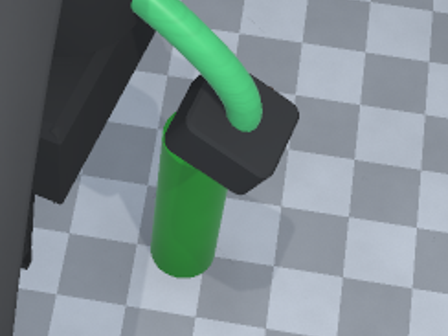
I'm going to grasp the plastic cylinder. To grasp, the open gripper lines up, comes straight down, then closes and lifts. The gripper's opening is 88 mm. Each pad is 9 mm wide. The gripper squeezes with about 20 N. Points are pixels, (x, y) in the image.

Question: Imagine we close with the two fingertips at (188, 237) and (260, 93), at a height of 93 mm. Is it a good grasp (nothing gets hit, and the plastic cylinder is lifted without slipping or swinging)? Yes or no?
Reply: No
